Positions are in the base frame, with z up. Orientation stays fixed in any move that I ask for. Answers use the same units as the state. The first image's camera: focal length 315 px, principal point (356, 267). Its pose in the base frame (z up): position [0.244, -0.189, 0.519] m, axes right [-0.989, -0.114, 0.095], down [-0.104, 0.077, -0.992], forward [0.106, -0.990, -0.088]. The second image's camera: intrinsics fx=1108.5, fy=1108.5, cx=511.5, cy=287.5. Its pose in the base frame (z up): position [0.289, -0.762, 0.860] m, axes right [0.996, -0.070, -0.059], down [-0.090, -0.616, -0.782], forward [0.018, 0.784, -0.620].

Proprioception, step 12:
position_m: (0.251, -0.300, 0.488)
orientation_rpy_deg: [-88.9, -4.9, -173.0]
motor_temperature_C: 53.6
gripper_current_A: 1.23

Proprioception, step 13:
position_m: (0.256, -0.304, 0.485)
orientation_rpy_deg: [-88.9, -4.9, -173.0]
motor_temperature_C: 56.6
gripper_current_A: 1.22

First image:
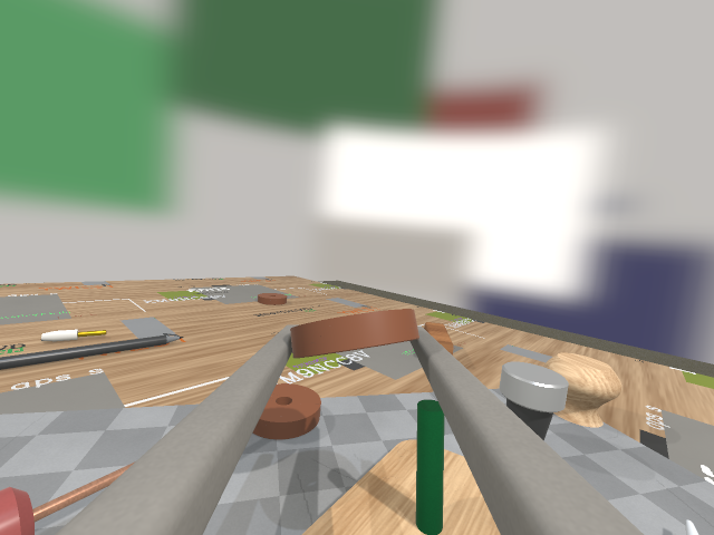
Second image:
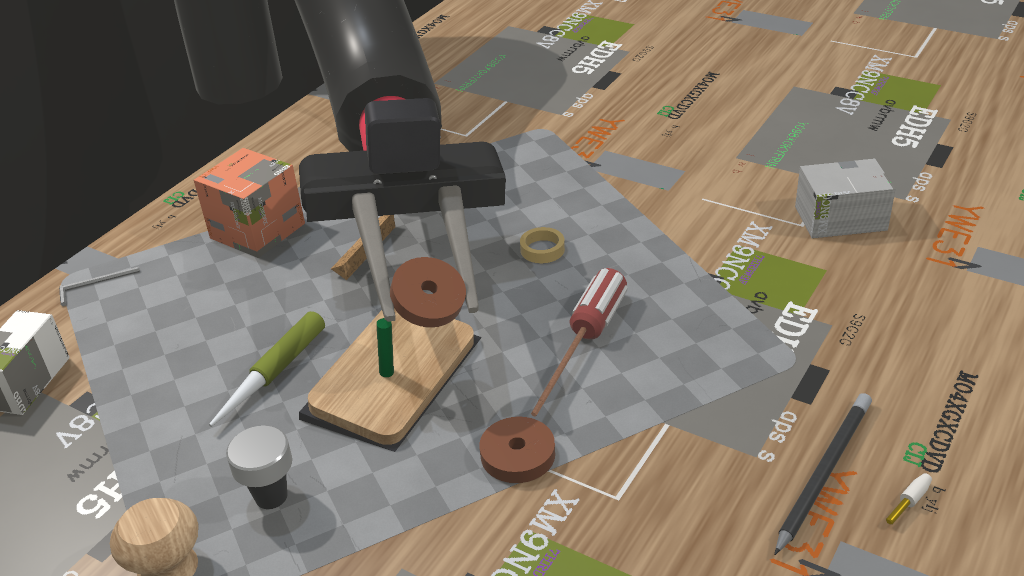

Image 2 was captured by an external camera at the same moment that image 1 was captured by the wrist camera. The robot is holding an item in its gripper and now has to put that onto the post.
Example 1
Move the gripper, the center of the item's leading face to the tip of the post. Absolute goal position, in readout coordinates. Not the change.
(0.231, -0.305, 0.469)
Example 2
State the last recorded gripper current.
1.22 A
